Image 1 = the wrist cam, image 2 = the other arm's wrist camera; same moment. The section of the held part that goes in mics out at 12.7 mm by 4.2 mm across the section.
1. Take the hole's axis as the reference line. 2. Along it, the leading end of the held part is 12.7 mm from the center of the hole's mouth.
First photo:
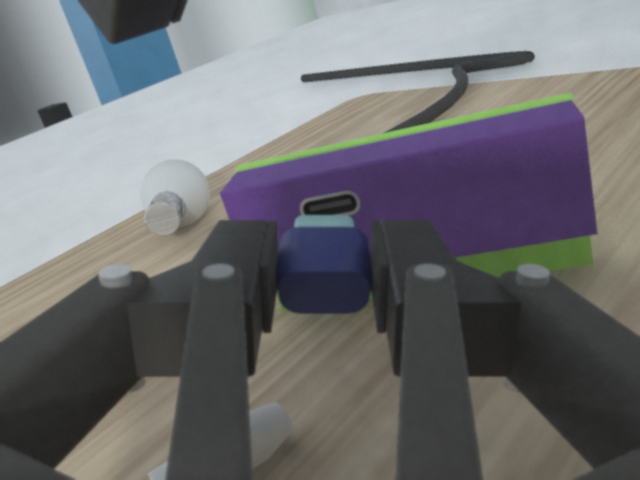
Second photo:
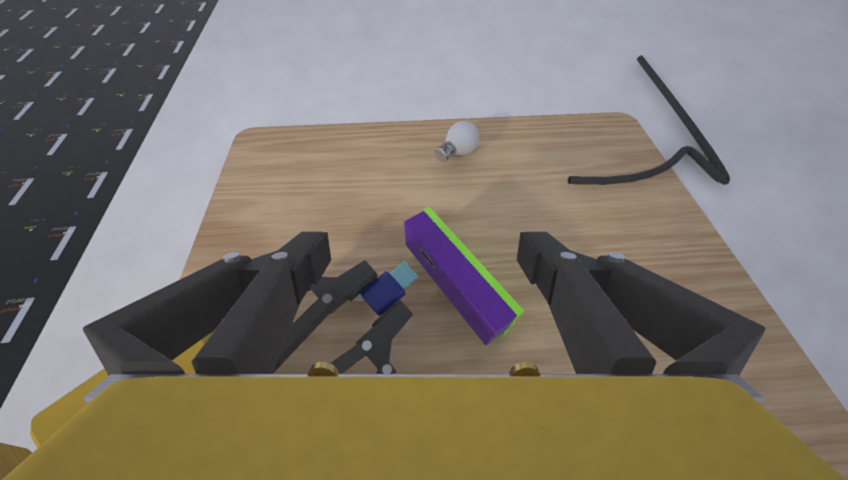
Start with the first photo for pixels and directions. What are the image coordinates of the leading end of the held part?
(324, 223)

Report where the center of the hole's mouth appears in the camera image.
(329, 206)

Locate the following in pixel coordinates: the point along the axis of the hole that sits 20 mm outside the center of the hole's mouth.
(315, 243)

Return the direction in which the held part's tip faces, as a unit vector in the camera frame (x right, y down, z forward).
[0.00, -0.40, 0.91]

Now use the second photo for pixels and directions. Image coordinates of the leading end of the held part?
(410, 269)

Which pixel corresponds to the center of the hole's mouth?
(427, 258)

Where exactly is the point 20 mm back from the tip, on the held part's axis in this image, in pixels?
(384, 291)

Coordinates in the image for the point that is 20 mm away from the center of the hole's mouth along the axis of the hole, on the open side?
(399, 275)

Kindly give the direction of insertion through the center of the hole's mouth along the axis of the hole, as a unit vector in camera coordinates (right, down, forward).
[0.82, -0.48, 0.32]

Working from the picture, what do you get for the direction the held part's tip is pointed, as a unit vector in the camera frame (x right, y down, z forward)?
[0.71, -0.59, 0.37]

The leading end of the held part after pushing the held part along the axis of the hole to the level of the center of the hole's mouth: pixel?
(428, 258)

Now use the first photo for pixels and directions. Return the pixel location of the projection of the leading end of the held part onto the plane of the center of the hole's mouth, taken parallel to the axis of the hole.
(332, 201)

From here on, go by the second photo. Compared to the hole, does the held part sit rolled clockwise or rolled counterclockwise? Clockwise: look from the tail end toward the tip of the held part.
clockwise

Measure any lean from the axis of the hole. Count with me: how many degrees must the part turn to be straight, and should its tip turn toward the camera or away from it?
3 degrees, toward the camera.

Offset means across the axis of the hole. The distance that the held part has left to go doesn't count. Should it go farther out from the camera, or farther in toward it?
Farther out from the camera, 1.4 mm.

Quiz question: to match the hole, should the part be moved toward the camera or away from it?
Away from it

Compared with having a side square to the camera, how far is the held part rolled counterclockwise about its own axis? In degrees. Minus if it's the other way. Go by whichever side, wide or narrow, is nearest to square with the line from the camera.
+6

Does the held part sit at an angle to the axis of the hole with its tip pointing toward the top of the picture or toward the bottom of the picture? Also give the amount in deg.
9 degrees up

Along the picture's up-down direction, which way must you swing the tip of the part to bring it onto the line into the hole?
Downward

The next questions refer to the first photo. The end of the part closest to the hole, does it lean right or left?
It leans left.

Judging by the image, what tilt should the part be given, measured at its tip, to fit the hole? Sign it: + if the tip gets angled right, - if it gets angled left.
8°
